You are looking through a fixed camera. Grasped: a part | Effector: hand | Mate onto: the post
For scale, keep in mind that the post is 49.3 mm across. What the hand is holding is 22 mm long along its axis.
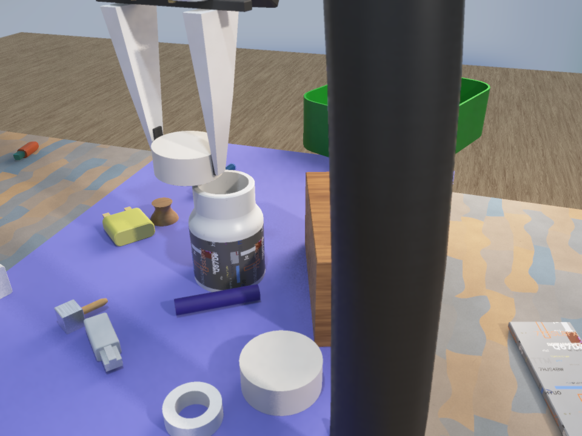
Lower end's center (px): [189, 170]
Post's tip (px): [223, 182]
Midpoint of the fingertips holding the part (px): [189, 166]
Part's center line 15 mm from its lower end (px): [187, 152]
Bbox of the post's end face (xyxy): [193, 170, 253, 196]
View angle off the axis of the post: 64°
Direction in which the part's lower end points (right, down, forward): [-0.03, 0.85, 0.52]
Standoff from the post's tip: 9 mm
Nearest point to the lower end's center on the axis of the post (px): [222, 172]
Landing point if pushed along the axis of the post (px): [190, 180]
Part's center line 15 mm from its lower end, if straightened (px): [187, 152]
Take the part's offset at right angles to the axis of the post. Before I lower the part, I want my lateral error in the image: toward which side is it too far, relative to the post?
The left.
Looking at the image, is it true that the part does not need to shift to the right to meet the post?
No
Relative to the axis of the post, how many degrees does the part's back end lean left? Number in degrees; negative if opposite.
-2
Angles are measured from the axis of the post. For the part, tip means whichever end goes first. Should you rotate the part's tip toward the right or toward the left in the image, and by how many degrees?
Toward the right, 2°
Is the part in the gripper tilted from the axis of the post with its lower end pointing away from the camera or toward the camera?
Away
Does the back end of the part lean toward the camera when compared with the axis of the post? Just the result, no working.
Yes
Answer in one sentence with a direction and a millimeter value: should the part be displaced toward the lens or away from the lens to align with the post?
It should be displaced 9 mm toward the lens.
